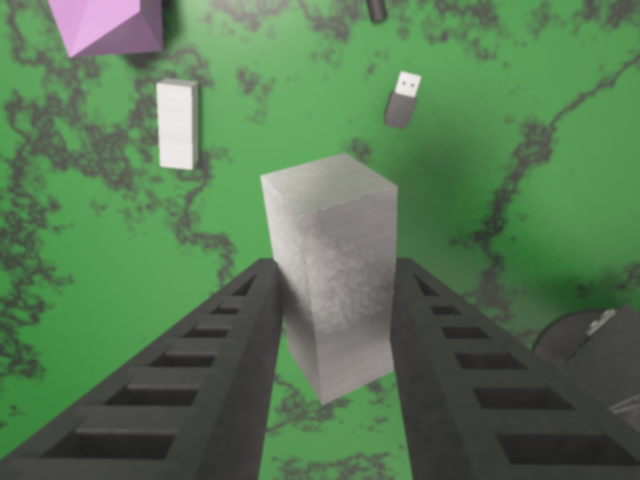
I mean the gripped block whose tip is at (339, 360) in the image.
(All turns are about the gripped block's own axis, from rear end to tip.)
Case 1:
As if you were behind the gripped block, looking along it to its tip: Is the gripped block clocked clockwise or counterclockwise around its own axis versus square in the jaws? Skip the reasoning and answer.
counterclockwise

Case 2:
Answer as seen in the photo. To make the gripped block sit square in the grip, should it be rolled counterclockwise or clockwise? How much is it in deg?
29° clockwise

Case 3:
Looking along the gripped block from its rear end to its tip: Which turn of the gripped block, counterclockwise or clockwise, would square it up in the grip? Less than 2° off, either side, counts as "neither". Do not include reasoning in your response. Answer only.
clockwise
